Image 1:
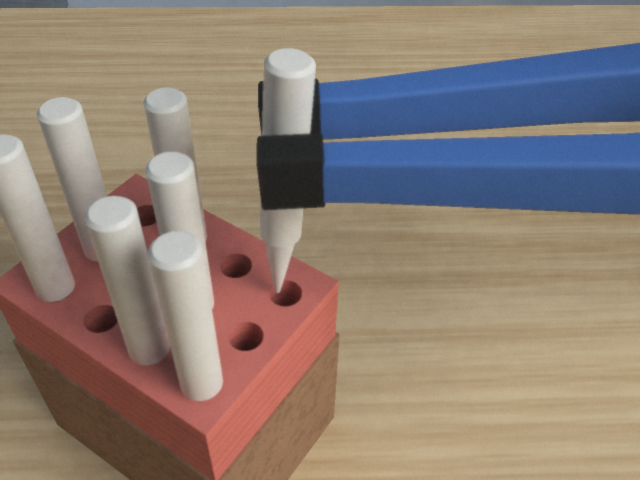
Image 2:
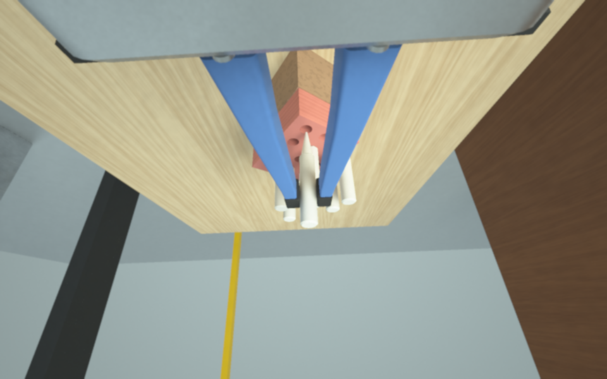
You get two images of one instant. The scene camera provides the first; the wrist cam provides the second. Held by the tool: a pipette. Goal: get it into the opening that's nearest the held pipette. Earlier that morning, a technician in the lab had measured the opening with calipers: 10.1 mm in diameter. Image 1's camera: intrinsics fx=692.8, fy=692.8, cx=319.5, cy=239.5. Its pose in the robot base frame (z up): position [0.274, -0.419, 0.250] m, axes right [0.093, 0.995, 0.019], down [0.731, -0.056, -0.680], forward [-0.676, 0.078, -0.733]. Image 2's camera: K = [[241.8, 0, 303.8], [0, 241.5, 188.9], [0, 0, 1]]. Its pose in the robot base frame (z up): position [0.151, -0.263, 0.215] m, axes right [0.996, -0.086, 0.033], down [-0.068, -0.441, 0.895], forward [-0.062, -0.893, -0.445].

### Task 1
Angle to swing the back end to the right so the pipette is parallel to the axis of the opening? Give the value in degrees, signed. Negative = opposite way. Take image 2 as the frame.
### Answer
1
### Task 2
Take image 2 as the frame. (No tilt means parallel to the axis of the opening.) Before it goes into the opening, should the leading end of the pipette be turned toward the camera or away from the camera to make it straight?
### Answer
toward
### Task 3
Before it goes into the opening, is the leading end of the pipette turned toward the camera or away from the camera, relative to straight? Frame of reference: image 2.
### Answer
away
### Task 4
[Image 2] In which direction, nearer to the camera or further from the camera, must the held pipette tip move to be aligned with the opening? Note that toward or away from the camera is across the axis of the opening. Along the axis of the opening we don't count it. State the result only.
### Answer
nearer
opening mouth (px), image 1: (285, 293)
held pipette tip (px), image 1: (277, 290)
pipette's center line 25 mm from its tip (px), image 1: (280, 232)
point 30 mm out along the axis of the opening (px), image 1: (283, 224)
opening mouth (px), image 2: (306, 129)
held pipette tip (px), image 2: (306, 132)
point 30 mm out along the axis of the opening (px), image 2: (307, 161)
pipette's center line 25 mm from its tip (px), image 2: (307, 157)
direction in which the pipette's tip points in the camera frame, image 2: [-0.02, -0.87, 0.50]
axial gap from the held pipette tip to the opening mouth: 1.4 mm
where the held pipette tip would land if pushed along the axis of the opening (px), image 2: (306, 131)
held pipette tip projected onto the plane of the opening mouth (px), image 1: (277, 293)
